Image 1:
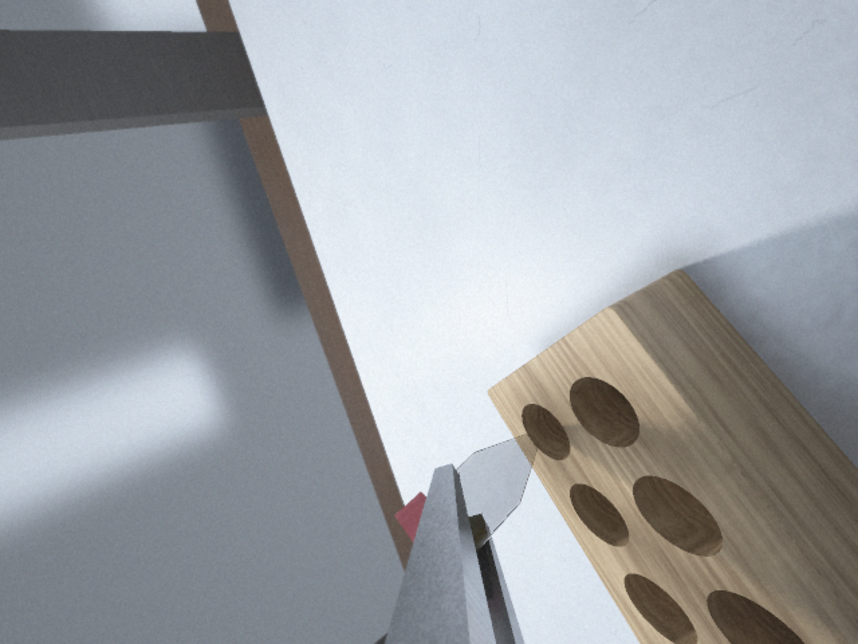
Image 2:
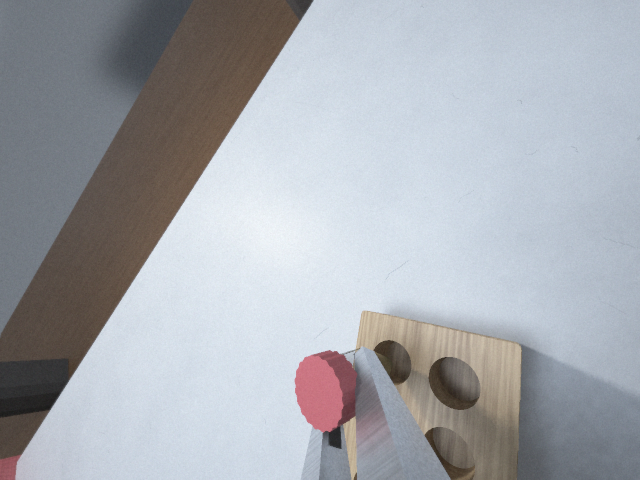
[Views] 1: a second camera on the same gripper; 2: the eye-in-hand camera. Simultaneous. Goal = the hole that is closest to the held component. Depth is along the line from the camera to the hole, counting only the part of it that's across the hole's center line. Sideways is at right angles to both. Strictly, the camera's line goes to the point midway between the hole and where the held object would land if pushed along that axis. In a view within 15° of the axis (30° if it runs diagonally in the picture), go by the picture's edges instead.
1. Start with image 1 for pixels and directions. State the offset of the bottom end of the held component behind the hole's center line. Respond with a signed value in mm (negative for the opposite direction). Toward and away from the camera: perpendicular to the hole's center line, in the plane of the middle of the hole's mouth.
-1.1
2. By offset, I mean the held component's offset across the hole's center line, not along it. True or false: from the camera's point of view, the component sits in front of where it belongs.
True
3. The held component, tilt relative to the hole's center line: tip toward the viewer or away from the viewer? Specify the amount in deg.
toward, 10.5°
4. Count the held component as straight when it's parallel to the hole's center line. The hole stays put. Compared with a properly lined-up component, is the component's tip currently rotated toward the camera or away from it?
The tip is rotated 10.5° toward the camera.
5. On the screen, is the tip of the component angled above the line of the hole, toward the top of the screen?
Yes
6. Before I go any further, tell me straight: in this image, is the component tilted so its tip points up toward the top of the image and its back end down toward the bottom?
Yes
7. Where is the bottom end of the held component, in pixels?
x=533, y=439
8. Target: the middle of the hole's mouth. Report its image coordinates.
x=544, y=431
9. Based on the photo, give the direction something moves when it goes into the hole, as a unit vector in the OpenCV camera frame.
[0.82, -0.34, 0.45]
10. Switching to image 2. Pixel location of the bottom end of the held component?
x=388, y=363
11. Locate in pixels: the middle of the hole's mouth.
x=390, y=362
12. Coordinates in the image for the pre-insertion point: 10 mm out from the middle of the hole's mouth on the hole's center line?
x=383, y=363
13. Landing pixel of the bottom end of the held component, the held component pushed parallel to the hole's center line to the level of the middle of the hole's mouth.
x=392, y=362
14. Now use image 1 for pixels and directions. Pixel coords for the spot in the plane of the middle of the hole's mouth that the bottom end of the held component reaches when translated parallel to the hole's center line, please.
x=545, y=430
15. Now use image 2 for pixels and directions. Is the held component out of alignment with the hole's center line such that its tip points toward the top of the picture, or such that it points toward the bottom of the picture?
up
